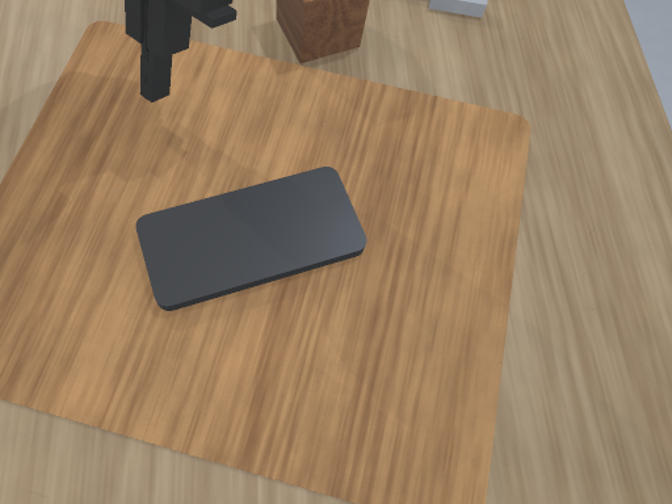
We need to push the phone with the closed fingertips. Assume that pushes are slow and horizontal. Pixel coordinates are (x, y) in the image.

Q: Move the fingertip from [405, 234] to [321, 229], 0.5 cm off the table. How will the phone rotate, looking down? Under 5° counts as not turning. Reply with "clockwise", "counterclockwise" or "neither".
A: neither
